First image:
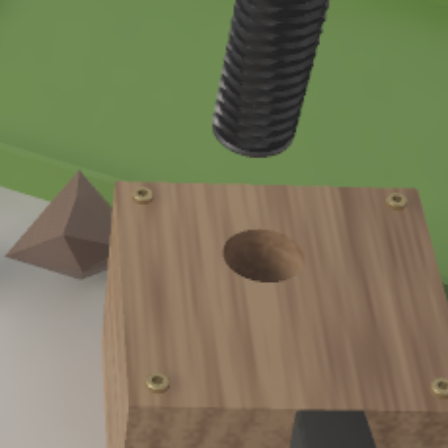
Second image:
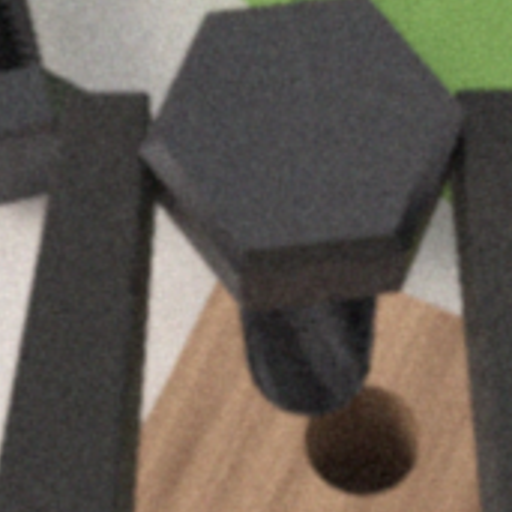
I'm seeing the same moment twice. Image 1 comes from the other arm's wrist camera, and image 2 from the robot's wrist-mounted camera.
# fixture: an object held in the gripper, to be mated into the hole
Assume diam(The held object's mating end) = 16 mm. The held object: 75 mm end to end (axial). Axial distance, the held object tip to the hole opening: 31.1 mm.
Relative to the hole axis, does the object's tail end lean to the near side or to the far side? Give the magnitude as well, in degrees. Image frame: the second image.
5° to the near side
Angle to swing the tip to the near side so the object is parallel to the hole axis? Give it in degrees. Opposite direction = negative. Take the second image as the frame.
5
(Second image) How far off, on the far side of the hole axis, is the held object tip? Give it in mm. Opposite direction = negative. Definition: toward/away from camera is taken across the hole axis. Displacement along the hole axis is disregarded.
0.1
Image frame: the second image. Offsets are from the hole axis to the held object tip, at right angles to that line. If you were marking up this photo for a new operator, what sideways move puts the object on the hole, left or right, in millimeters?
Right, 7.4 mm
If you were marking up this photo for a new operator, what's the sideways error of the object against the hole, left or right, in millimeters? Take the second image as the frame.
Left, 7.4 mm
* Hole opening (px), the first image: [263, 255]
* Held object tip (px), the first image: [252, 131]
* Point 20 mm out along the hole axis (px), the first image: [279, 173]
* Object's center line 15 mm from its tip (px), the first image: [267, 63]
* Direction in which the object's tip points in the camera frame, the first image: [-0.07, 0.56, 0.83]
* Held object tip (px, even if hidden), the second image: [309, 358]
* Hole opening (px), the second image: [362, 439]
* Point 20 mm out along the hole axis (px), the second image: [366, 391]
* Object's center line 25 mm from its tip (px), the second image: [307, 298]
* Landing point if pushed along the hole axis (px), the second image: [310, 437]
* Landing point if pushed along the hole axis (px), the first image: [231, 263]
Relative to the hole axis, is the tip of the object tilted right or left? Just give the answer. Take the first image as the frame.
Left
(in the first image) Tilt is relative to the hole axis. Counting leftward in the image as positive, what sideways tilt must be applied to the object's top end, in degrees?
3°
